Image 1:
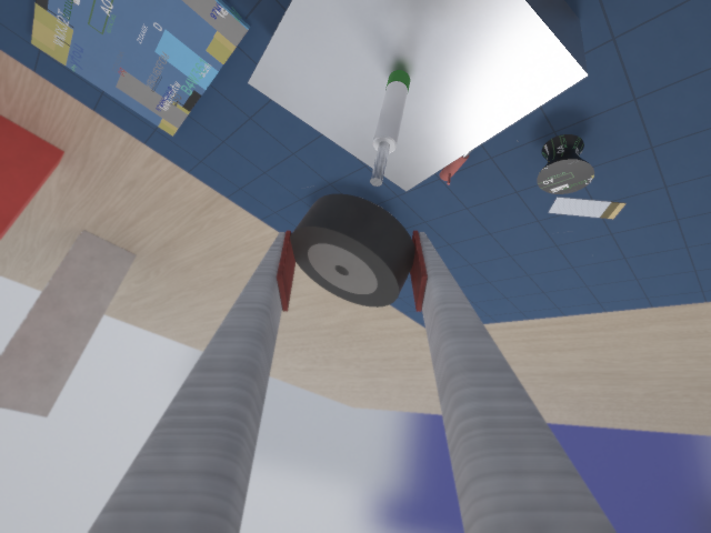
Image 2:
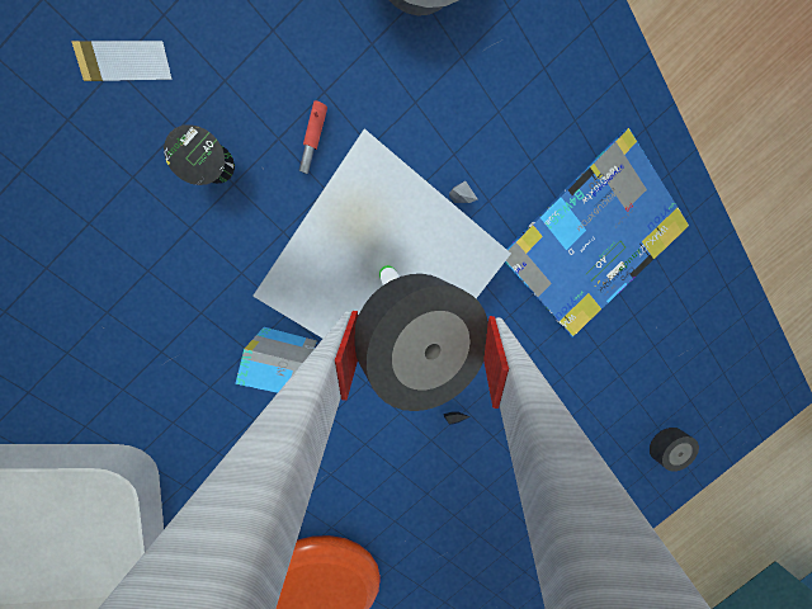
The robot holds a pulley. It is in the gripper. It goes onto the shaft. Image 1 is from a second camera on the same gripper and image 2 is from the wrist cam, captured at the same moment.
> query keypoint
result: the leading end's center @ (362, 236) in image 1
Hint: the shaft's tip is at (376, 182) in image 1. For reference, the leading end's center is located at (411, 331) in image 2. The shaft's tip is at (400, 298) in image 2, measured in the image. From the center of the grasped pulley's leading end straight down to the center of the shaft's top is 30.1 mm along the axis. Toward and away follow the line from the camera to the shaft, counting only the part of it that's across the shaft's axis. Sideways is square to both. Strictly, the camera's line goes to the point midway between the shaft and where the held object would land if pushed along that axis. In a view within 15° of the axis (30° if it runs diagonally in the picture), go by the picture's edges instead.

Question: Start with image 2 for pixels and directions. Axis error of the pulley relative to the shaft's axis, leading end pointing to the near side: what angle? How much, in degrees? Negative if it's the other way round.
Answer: 10

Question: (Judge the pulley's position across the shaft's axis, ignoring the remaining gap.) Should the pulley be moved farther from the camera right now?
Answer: No

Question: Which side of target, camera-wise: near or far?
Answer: Far.
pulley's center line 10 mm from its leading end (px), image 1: (349, 257)
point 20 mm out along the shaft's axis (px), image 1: (367, 221)
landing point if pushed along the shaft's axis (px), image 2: (400, 308)
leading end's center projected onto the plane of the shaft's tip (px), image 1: (376, 174)
